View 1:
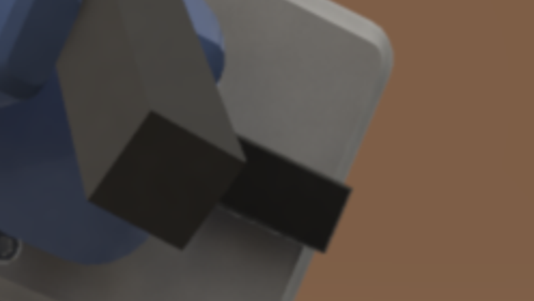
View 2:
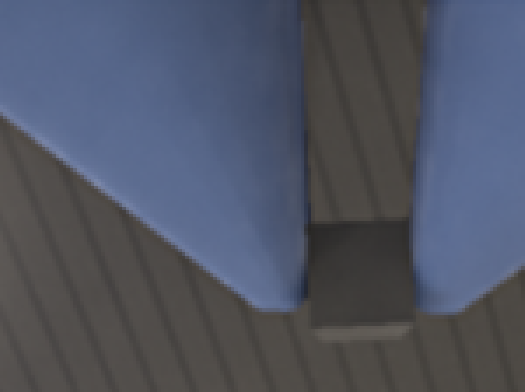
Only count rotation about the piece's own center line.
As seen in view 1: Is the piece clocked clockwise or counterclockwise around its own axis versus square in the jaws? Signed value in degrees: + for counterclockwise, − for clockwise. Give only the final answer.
-4
